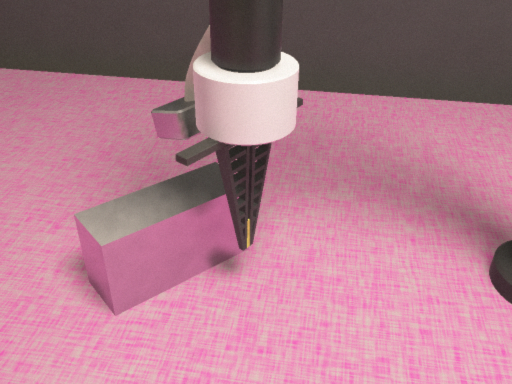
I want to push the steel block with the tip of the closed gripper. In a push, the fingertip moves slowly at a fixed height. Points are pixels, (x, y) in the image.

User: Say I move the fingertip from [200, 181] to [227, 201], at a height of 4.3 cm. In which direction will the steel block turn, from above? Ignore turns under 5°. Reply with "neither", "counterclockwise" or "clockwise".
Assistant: clockwise
